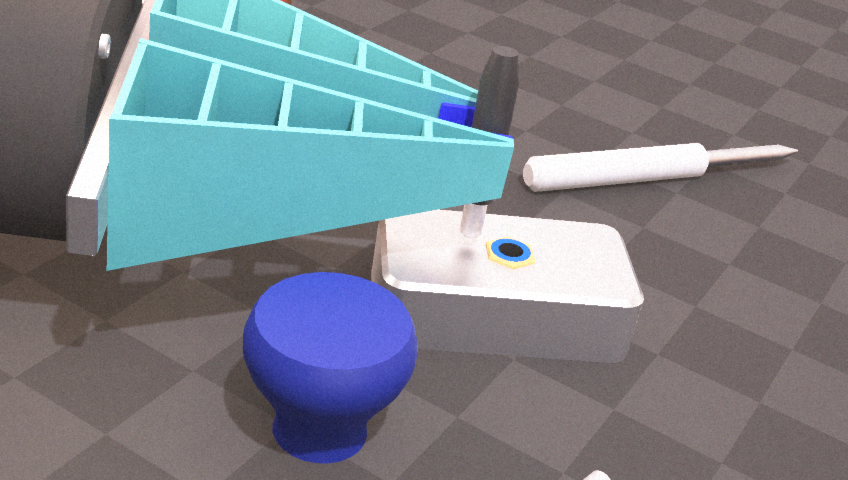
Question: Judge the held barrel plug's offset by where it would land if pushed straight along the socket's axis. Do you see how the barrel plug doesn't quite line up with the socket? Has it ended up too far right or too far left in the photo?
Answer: It's ended up too far left.

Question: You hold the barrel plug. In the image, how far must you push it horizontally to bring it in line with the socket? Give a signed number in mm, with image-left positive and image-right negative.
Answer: -11 mm

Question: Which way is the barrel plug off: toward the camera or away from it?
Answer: Away from the camera, 1 mm.
